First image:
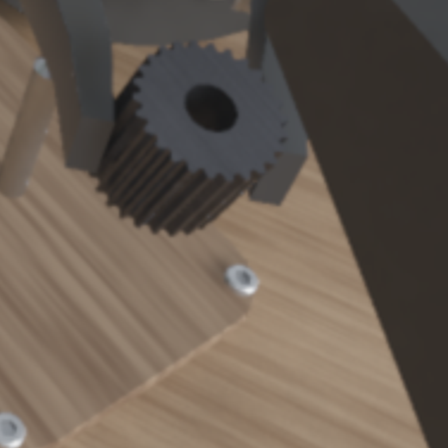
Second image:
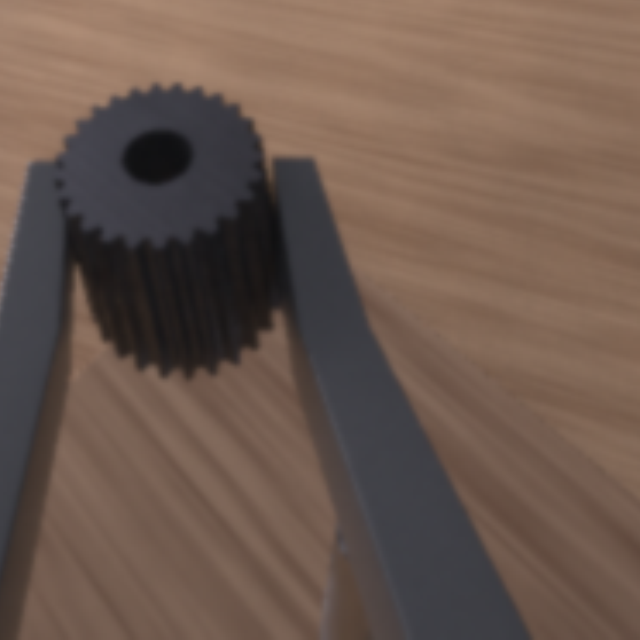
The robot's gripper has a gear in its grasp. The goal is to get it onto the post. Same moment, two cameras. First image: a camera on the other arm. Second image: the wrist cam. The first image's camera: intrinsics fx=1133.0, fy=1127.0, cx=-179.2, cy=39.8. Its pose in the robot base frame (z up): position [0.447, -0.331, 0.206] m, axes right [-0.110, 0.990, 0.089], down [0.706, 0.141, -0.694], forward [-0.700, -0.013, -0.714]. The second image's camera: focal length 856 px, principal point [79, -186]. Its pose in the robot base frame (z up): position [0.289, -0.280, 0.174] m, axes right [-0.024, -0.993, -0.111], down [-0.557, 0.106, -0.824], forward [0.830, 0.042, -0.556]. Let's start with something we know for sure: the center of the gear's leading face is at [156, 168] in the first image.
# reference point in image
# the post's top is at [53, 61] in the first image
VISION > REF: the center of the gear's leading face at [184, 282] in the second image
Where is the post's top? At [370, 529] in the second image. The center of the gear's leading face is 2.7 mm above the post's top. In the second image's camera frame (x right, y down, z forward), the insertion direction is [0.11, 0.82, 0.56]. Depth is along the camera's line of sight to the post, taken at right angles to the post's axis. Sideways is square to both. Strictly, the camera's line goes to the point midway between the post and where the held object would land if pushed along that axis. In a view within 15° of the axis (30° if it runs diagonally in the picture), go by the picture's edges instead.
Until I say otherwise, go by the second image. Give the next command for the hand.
Tilt the gear's rear end 7° right and 10° closer to the camera, pivoting on its leading end. Move the gear 0.0186 m right and 0.0181 m closer to the camera. Then slide it straight on.
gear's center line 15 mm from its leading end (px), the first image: [199, 120]
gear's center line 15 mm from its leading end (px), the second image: [162, 181]
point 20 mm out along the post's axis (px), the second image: [390, 436]
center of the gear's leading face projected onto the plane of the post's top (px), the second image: [185, 294]
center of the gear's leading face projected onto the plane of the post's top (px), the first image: [151, 179]
